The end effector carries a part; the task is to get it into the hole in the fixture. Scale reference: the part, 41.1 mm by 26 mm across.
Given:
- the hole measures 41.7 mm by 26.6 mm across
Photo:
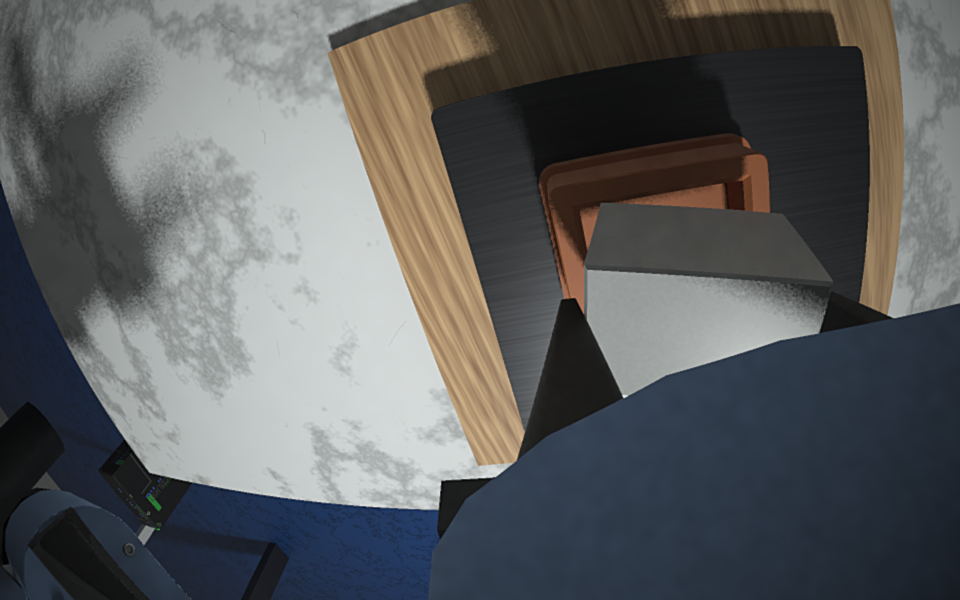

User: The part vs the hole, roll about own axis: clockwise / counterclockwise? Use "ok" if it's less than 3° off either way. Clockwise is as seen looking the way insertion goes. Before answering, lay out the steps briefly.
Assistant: Across its leading end, its midline runs from (603, 255) to (770, 266)
Matched to the hole, that would run from (604, 268) to (772, 253)
So it's rolled about 9° clockwise
Final answer: Clockwise

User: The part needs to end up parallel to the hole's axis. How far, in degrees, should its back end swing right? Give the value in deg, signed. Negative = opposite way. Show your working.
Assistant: Leading end at (689, 260)
30 mm back along its center line: (702, 336)
If it were straight, that would be at (737, 331)
The difference has a component of 31.0 px left
At about 5.12 px/mm, that's 31.0 / 5.12 = 6.1 mm
Its back end leans asin(6.1 / 30) = 12° that way, so its leading end points right
Final answer: 12

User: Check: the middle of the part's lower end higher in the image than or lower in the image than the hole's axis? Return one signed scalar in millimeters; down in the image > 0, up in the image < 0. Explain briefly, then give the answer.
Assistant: Leading end at (689, 260), hole at (672, 247)
Gap along the axis ≈ 8.7 mm
Pushed straight in, it lands at (679, 246)
Its miss has a component of 1.4 px up in the image
Scale that way ≈ 3.87 px/mm
Offset = 1.4 / 3.87 = 0.4 mm
Final answer: -0.4

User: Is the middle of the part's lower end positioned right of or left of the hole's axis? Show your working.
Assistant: Leading end at (689, 260), hole at (672, 247)
Gap along the axis ≈ 8.7 mm
Pushed straight in, it lands at (679, 246)
Its miss has a component of 6.8 px right
Scale that way ≈ 3.79 px/mm
Offset = 6.8 / 3.79 = 1.8 mm
Final answer: Right
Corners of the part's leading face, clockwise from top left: (603, 204), (779, 215), (761, 313), (603, 302)
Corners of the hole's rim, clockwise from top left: (579, 211), (745, 181), (748, 280), (597, 309)
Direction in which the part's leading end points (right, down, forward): [0.33, -0.49, 0.81]
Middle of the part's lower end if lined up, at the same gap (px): (681, 261)
